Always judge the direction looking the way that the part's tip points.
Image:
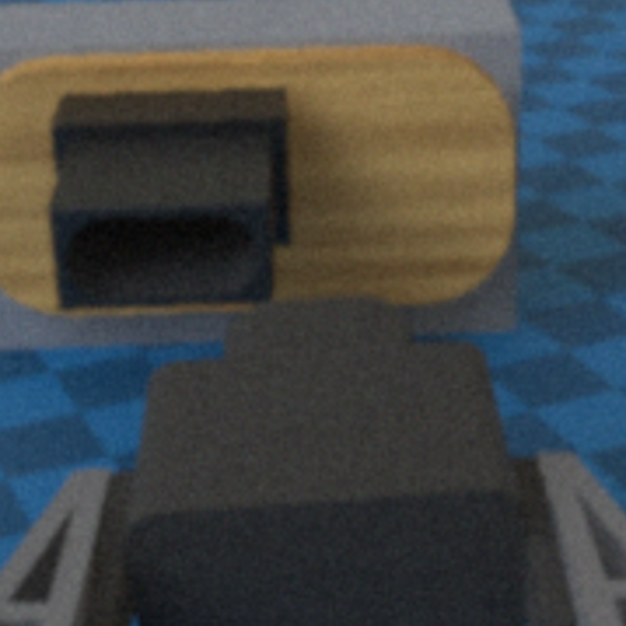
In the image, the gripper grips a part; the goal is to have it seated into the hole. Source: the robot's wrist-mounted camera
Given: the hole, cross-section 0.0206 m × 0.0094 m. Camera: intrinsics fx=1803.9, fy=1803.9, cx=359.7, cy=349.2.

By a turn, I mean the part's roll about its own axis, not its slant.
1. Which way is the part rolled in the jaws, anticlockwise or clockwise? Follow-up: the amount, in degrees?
2° anticlockwise

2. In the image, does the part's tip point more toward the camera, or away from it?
Away
